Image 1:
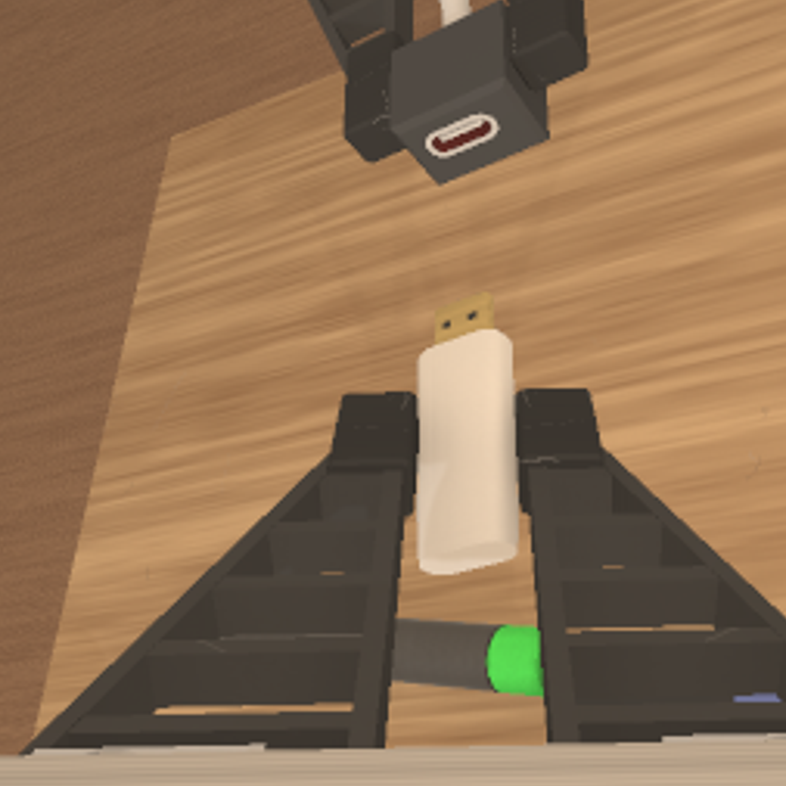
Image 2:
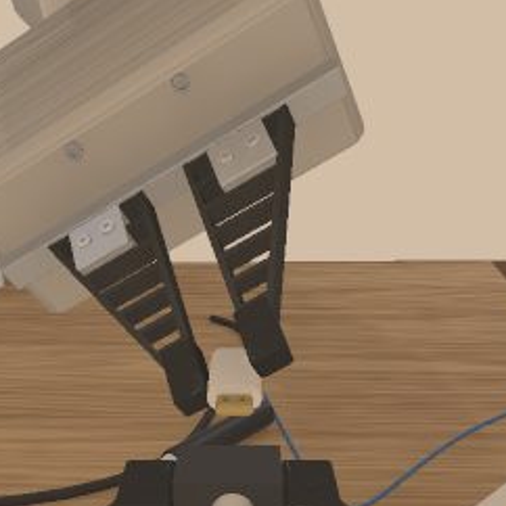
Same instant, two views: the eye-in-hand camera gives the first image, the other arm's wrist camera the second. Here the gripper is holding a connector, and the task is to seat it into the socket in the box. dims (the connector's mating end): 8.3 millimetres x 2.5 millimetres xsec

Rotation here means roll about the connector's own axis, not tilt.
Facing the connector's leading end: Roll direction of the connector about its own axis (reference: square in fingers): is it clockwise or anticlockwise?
Clockwise
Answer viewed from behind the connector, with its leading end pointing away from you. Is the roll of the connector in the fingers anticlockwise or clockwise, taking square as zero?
Anticlockwise
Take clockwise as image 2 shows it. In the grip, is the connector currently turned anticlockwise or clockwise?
Clockwise
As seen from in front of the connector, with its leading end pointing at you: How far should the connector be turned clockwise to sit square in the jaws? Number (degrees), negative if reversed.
-28.7
